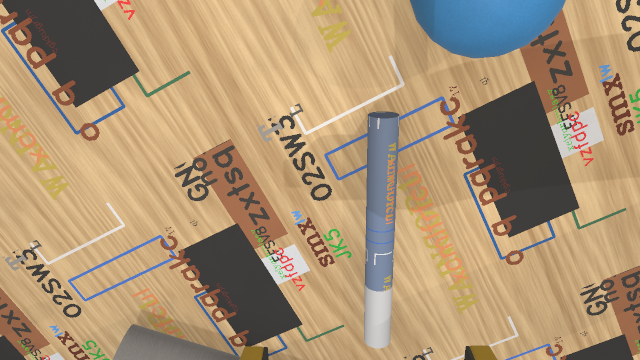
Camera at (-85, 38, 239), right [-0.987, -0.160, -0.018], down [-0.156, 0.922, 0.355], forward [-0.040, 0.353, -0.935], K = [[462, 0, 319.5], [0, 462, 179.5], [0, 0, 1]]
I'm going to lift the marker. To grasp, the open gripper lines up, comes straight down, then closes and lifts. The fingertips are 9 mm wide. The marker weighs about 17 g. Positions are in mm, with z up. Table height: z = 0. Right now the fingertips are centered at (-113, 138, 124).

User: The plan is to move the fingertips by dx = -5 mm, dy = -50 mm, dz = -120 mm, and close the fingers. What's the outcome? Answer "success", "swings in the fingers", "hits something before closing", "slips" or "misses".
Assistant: success
